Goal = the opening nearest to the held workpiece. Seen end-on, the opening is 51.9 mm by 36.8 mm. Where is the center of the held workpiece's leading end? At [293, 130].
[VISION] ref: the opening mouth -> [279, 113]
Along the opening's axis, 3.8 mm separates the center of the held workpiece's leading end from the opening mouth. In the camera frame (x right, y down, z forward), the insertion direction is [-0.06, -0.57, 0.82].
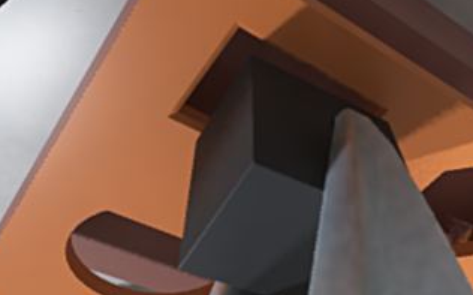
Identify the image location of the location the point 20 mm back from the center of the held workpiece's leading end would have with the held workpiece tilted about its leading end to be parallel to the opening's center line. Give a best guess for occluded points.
[294, 177]
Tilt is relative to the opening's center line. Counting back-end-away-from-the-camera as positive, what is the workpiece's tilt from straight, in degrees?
-5 degrees
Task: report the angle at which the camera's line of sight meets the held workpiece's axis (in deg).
36
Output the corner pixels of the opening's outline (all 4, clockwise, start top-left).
[238, 29], [380, 111], [312, 180], [176, 115]
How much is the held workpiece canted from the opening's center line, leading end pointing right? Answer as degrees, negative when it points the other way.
-4
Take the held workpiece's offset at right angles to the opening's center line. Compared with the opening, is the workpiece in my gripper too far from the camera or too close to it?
It's too far from the camera.
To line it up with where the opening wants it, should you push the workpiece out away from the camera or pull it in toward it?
Pull in
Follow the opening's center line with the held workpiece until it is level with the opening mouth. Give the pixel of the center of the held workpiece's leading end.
[293, 123]
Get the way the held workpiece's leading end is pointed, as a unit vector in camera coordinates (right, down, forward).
[-0.13, -0.50, 0.86]
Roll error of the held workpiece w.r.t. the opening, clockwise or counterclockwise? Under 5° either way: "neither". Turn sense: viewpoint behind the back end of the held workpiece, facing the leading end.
neither
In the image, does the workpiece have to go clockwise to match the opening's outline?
Yes.
